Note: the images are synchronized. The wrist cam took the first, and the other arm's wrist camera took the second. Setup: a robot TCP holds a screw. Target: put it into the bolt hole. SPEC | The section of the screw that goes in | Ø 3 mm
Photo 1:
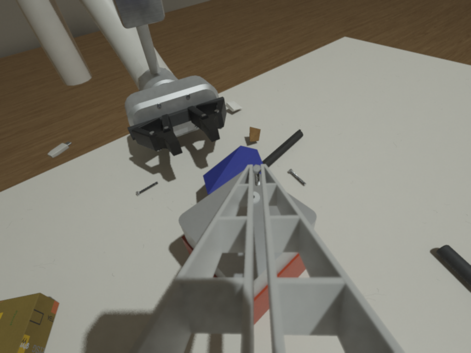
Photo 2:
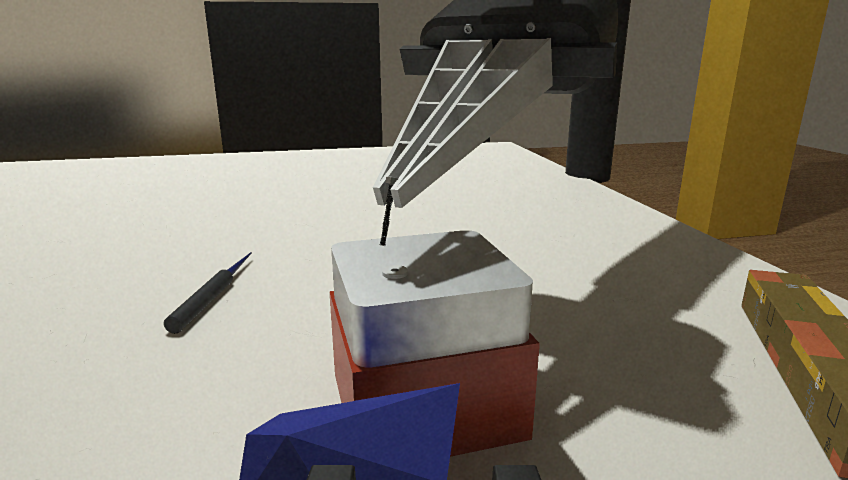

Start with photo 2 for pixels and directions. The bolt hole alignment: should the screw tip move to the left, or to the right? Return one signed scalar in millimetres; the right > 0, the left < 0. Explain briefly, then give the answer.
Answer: Bottom at (382, 245), bolt hole at (394, 270)
Gap along the axis ≈ 10.2 mm
Pushed straight in, it lands at (383, 270)
Its miss has a component of 11.7 px to the left
Scale that way ≈ 2.58 px/mm
Offset = 11.7 / 2.58 = 4.5 mm
Final answer: +4.5

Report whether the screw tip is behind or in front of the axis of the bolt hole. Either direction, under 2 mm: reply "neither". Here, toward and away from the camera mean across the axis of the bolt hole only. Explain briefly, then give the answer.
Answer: Photo 2: bottom at (382, 245), bolt hole at (394, 270)
Photo 1: bottom at (257, 184), bolt hole at (252, 196)
Let g be the gap along the axis, d the offset away from photo 2's camera, and s the offset to the right in photo 2
s ≈ -4.5 mm
In photo 2 it looks 9.3 mm out along the axis: 0.92 g + 0.39 d = 9.3
In photo 1 it looks 8.2 mm out along the axis: 0.63 g - 0.68 d - 0.37 s = 8.2
Solving: g = 10.2 mm, d = -0.2 mm
Final answer: neither

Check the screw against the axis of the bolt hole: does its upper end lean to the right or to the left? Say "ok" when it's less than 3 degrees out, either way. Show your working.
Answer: Bottom at (382, 245)
20 mm back along its center line: (390, 194)
If it were straight, that would be at (380, 195)
The difference has a component of 9.7 px to the right
At about 2.67 px/mm, that's 9.7 / 2.67 = 3.6 mm
Its upper end leans asin(3.6 / 20) = 10° that way, so its bottom points to the left
Final answer: Right

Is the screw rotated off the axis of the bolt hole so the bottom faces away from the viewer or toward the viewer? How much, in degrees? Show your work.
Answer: If it were straight, the screw would be seen about 70° from end-on
It's seen about 88° from end-on
Its upper end leans 88 - 70 = 18° away from the viewer, so its bottom points toward the viewer
Final answer: Toward, 18 degrees
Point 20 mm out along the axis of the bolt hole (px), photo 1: (251, 177)
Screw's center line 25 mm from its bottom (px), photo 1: (256, 169)
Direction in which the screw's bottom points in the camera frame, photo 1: [0.09, 0.39, 0.92]
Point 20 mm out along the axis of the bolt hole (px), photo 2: (393, 221)
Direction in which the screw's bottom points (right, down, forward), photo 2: [-0.16, 0.99, 0.01]
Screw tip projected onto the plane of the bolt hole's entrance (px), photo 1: (257, 193)
